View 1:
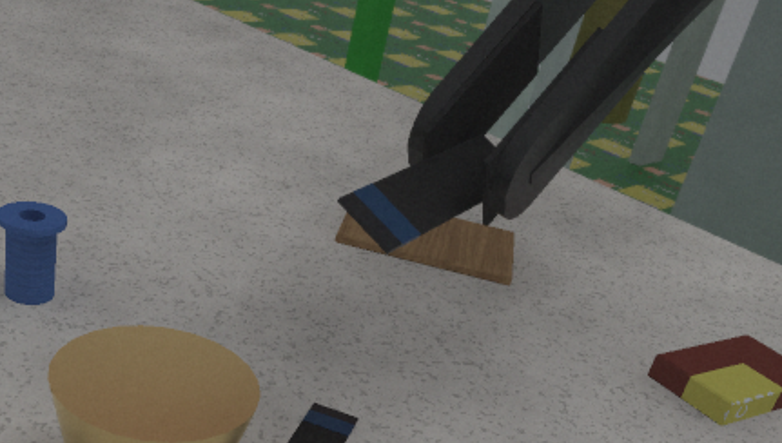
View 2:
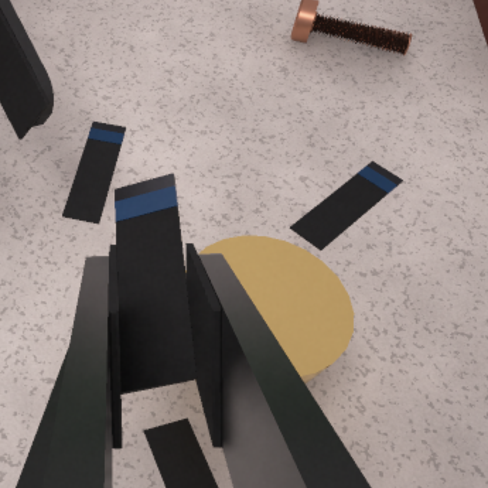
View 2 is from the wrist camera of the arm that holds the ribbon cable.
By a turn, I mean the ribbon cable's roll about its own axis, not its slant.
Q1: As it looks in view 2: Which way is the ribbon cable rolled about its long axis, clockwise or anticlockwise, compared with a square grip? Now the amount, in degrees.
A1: 18° anticlockwise
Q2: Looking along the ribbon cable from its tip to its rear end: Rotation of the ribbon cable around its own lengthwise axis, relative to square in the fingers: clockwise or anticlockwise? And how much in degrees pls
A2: 18° clockwise
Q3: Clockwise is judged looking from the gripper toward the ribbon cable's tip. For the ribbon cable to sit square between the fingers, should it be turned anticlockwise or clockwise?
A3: clockwise
